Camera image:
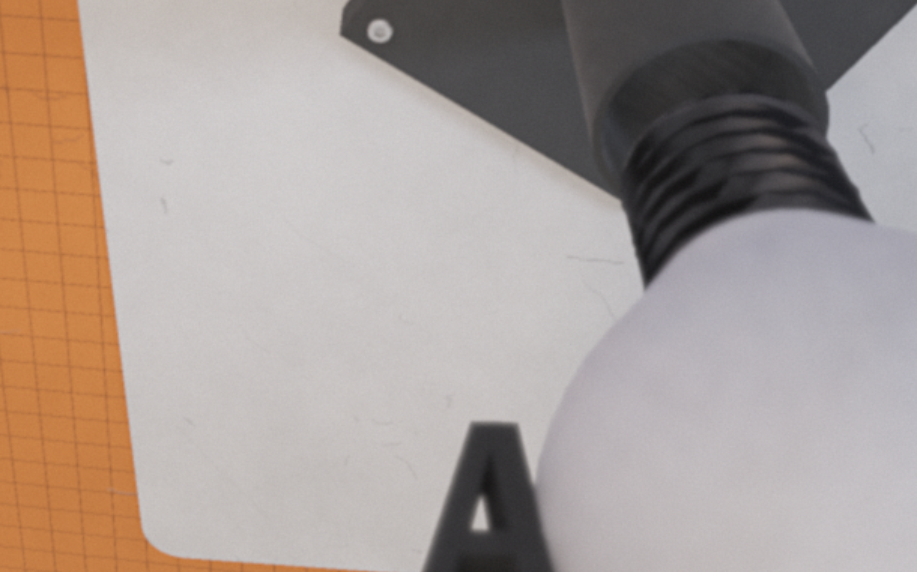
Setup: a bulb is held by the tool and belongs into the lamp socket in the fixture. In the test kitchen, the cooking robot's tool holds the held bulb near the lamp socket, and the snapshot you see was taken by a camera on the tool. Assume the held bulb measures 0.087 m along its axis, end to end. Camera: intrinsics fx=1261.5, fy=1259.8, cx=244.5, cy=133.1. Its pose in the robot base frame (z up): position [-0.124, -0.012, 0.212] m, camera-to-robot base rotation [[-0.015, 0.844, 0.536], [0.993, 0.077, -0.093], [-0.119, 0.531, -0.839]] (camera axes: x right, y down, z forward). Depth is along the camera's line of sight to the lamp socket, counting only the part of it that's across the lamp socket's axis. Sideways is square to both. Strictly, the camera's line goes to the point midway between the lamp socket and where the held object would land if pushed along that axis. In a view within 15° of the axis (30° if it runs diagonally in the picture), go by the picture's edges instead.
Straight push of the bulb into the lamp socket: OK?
Yes. It's lined up and straight, so push it straight in.
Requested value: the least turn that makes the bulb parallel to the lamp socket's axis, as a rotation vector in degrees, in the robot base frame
[0, 0, 0]
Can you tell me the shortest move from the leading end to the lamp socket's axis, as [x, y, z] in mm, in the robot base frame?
[-0.1, -0.1, 0.0]
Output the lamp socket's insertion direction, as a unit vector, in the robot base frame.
[0.00, 0.00, -1.00]
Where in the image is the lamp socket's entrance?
[708, 131]
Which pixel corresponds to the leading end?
[724, 175]
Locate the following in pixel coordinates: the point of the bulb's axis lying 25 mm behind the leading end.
[772, 303]
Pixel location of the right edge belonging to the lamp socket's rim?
[816, 97]
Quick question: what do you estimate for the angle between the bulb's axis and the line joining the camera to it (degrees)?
36
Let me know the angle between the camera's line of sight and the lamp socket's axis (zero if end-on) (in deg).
34
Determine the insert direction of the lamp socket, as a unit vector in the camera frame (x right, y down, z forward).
[0.12, -0.53, 0.84]
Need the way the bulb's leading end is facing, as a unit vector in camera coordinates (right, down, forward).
[0.11, -0.52, 0.84]
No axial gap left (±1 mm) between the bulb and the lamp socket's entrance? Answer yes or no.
no
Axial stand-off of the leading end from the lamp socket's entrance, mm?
10.1 mm
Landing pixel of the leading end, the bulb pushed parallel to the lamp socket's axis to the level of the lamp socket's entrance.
[708, 132]
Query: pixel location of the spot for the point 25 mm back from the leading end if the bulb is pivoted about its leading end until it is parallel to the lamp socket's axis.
[770, 304]
